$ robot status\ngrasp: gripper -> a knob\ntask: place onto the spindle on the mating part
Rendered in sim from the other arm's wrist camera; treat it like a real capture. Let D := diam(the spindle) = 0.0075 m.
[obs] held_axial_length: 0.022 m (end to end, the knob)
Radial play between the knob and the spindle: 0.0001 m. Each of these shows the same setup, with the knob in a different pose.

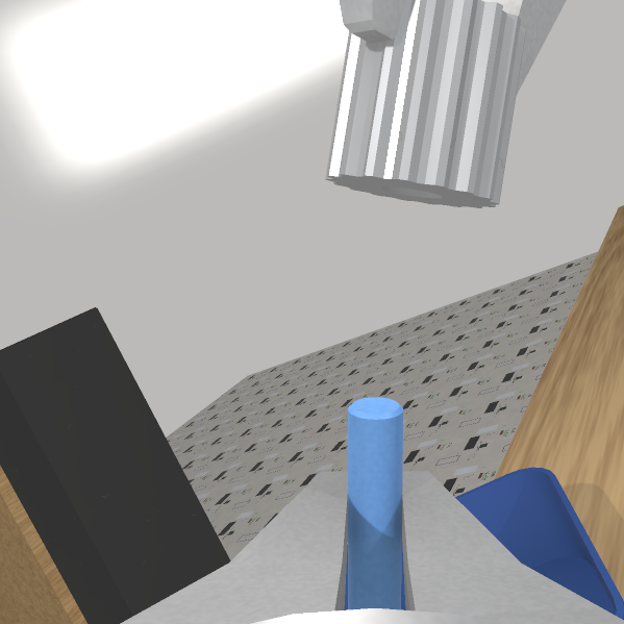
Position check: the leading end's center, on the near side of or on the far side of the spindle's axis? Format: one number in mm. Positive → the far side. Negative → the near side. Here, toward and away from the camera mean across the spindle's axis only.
-1.7

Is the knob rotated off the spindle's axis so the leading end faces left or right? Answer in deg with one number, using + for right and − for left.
-8
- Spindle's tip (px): [375, 405]
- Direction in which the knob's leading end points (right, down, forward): [-0.16, 0.99, -0.02]
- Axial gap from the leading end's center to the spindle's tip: 28.9 mm

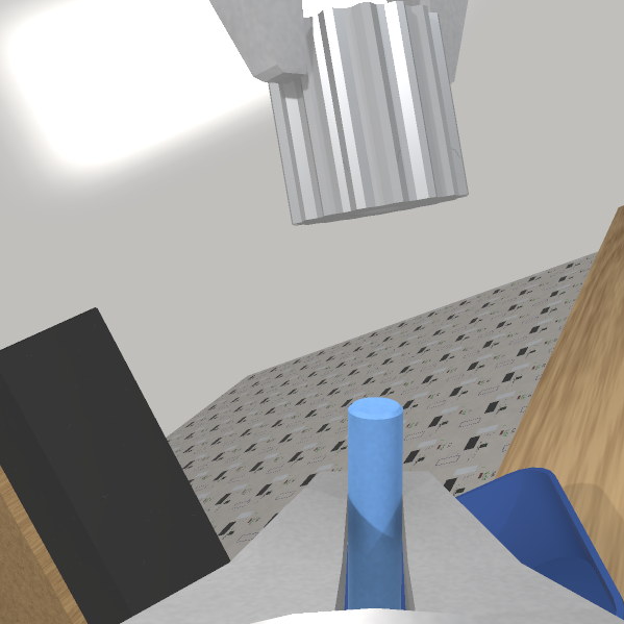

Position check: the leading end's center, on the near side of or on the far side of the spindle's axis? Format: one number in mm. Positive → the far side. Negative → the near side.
-4.0

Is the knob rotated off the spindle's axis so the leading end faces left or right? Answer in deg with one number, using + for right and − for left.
10
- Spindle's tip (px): [375, 405]
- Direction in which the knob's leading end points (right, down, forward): [0.17, 0.99, 0.01]
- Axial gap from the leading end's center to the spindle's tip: 26.8 mm

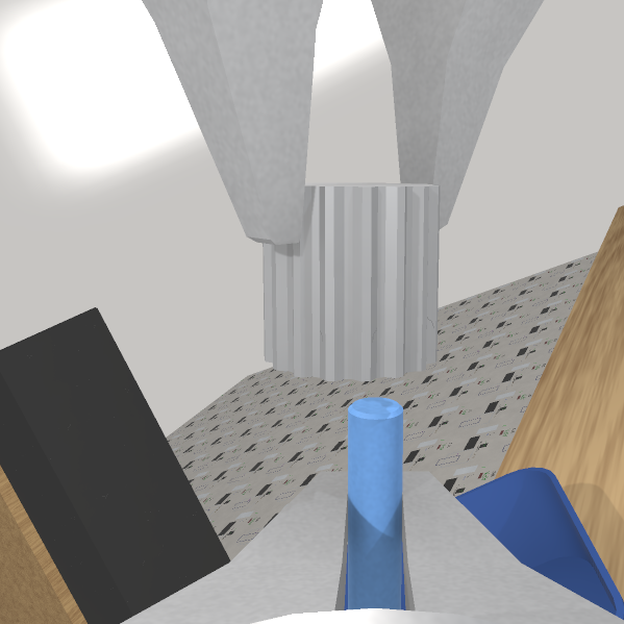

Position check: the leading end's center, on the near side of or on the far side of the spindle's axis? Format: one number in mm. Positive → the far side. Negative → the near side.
-3.1

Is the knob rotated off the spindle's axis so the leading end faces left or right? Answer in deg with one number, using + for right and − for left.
0
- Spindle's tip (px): [375, 405]
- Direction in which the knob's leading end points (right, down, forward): [-0.01, 0.99, 0.12]
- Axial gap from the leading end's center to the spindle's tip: 8.0 mm

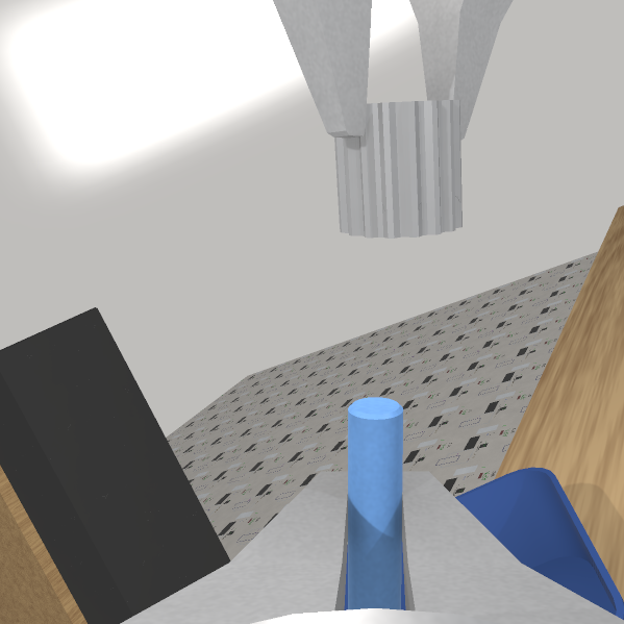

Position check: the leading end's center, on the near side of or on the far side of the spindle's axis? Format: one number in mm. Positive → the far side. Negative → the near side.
32.7

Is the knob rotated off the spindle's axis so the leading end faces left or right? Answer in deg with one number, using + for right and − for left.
3
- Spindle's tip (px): [375, 405]
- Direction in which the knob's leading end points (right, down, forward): [0.05, 0.98, 0.20]
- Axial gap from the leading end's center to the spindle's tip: 21.6 mm

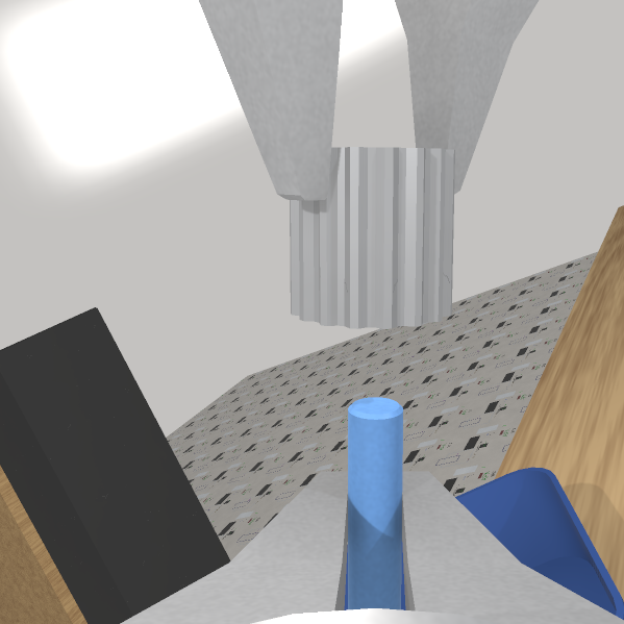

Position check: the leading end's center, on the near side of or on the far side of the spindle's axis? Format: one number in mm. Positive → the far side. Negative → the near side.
3.2

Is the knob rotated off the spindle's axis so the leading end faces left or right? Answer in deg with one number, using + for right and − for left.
0
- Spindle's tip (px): [375, 405]
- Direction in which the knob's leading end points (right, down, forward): [-0.01, 0.99, 0.12]
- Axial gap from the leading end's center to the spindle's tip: 12.5 mm

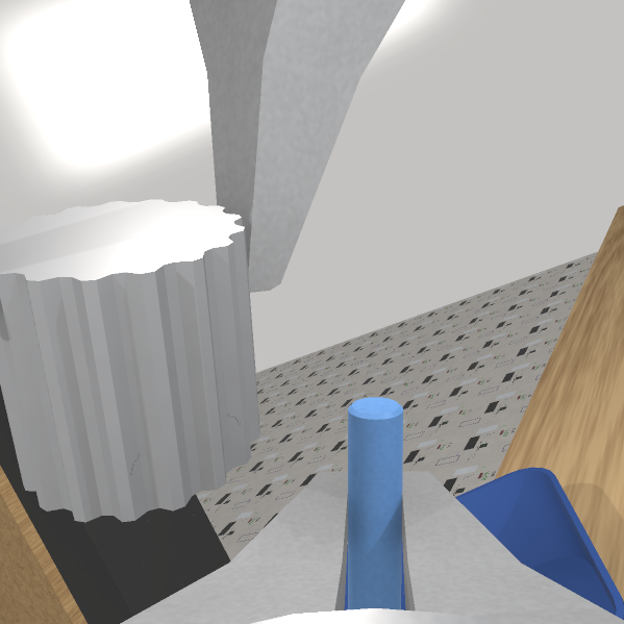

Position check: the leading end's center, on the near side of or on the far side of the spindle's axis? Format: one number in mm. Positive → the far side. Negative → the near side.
-19.6

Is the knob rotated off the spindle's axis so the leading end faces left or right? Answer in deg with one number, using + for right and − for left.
3
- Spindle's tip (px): [375, 405]
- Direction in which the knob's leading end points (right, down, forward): [0.01, 0.94, 0.34]
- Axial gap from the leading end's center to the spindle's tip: 4.7 mm
